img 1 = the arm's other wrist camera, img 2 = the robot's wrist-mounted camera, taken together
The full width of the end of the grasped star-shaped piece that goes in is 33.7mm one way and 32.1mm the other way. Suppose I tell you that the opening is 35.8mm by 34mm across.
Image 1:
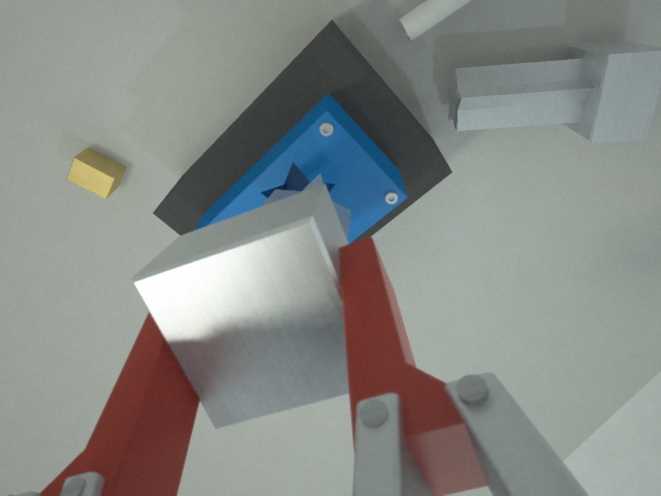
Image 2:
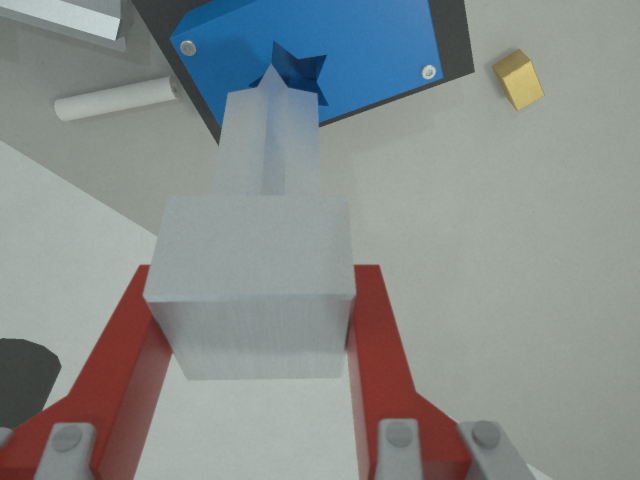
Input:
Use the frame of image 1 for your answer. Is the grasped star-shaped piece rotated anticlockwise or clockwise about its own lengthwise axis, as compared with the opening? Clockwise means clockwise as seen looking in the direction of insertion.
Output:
Clockwise
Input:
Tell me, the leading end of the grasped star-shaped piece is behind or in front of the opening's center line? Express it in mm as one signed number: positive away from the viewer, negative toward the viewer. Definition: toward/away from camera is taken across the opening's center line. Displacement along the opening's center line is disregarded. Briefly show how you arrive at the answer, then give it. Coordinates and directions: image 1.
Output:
Image 1: tip at (310, 211), opening at (299, 199)
Image 2: tip at (273, 103), opening at (292, 83)
Let g be the gap along the axis, d the offset away from image 1's camera, and s the offset to the right in image 1
s ≈ 5.6 mm
In image 1 it looks 4.1 mm out along the axis: 0.41 g + 0.91 d - 0.03 s = 4.1
In image 2 it looks 8.0 mm out along the axis: 0.39 g - 0.82 d - 0.42 s = 8.0
Solving: g = 18.7 mm, d = -3.7 mm
Answer: -3.7
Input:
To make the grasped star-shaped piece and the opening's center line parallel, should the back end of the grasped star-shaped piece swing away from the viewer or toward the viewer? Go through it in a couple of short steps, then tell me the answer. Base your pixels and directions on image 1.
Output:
If it were straight, the grasped star-shaped piece would be seen about 26° from end-on
It's seen about 18° from end-on
Its back end leans 26 - 18 = 8° toward the viewer, so its tip points away from the viewer
Answer: Away
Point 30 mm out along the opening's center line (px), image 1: (294, 229)
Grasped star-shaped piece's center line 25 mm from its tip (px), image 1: (302, 229)
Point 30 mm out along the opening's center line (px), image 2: (290, 116)
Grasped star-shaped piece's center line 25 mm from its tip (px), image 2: (271, 145)
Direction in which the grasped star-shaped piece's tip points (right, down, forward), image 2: [-0.03, -0.78, 0.62]
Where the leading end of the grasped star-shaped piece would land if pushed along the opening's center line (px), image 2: (276, 84)
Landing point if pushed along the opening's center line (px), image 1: (312, 194)
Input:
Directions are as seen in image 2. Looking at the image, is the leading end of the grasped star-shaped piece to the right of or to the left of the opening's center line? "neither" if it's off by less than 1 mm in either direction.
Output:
Left
